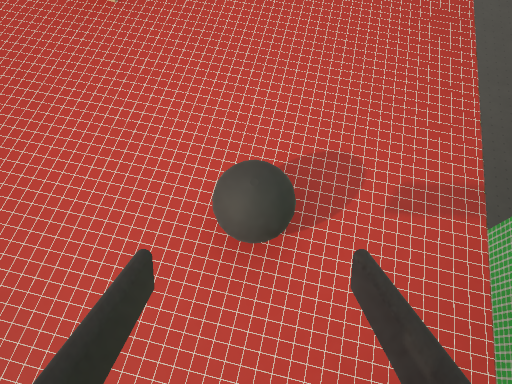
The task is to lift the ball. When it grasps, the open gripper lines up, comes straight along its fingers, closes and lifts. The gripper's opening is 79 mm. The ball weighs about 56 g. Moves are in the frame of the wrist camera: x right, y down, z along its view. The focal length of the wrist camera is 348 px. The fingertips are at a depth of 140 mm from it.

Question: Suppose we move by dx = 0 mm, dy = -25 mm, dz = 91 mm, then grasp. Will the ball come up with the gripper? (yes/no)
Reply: yes

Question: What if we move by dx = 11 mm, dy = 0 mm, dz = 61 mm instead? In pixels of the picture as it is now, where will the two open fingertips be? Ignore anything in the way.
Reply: [204, 246] and [341, 246]

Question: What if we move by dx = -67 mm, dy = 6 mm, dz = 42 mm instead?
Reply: [49, 263] and [200, 263]

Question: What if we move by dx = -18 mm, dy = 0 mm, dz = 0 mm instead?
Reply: [109, 269] and [305, 269]
